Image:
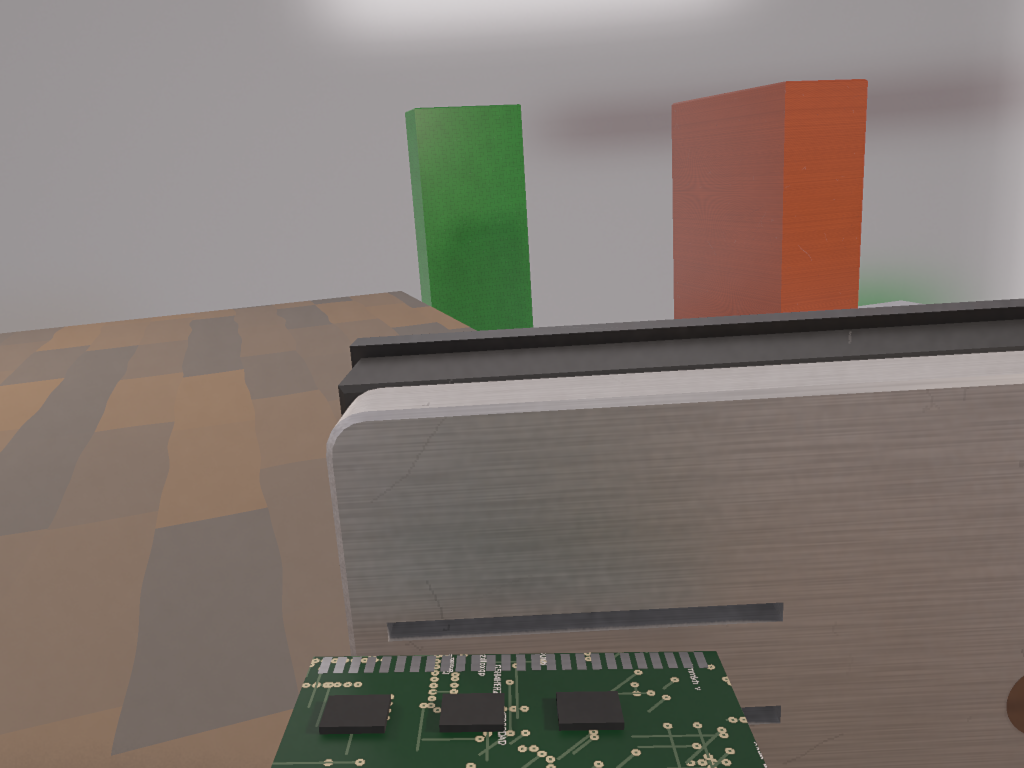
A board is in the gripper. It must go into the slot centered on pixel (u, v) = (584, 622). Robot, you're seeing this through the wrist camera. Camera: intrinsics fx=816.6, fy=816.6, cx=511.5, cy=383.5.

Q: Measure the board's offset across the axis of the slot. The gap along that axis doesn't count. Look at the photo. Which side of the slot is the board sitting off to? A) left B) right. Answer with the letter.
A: A
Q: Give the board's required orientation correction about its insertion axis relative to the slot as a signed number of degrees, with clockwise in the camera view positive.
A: -3°
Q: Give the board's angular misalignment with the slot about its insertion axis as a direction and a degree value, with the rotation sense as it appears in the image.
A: clockwise 3 deg
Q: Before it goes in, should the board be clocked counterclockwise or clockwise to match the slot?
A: counterclockwise
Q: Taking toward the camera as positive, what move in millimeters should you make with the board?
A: 1.6 mm
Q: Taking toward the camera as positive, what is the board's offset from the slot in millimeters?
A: -1.6 mm
